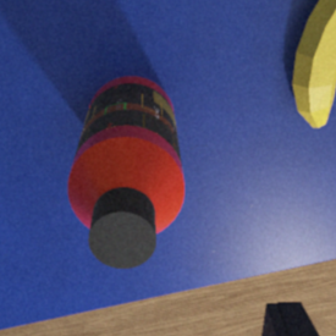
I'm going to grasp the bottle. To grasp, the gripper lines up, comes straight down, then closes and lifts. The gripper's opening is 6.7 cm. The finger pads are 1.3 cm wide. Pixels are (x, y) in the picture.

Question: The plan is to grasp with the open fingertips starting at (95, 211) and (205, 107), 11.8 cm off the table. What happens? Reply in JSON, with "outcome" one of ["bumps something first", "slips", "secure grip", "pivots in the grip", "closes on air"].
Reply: {"outcome": "bumps something first"}
